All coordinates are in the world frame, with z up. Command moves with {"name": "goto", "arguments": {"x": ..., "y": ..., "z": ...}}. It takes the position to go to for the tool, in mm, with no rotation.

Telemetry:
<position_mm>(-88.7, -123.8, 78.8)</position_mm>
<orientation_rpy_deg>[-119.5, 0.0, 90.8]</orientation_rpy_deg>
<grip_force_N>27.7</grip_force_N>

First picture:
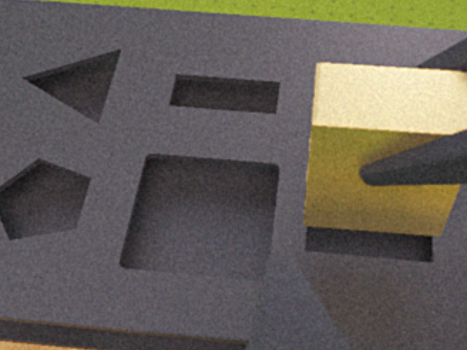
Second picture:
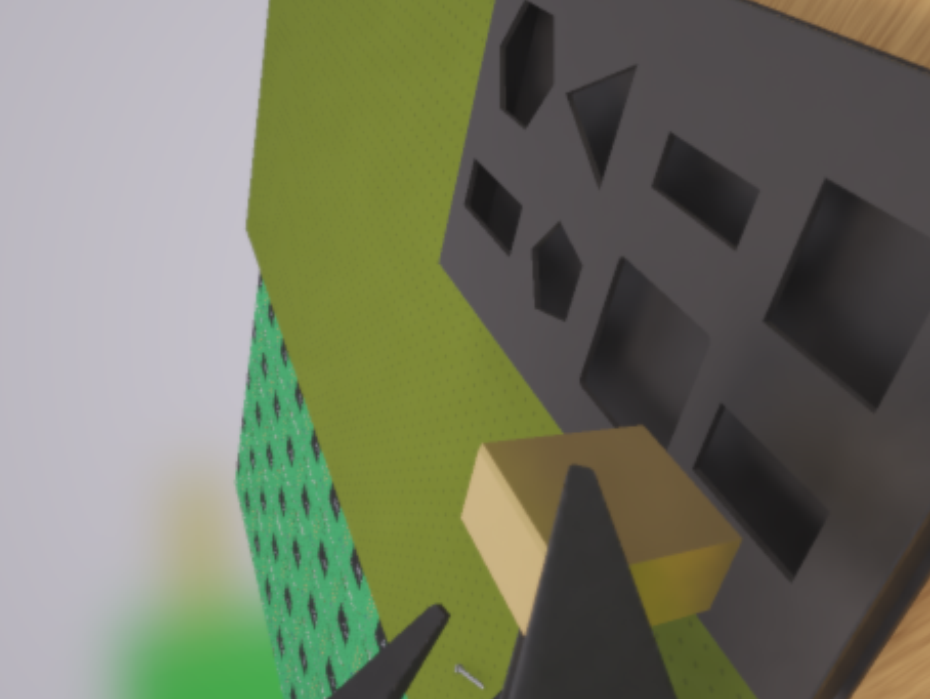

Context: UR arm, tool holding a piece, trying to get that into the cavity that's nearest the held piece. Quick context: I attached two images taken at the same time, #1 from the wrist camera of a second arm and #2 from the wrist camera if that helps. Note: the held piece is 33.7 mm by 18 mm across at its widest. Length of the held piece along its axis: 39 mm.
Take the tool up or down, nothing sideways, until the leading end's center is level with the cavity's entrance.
{"name": "goto", "arguments": {"x": -88.7, "y": -123.8, "z": 61.4}}
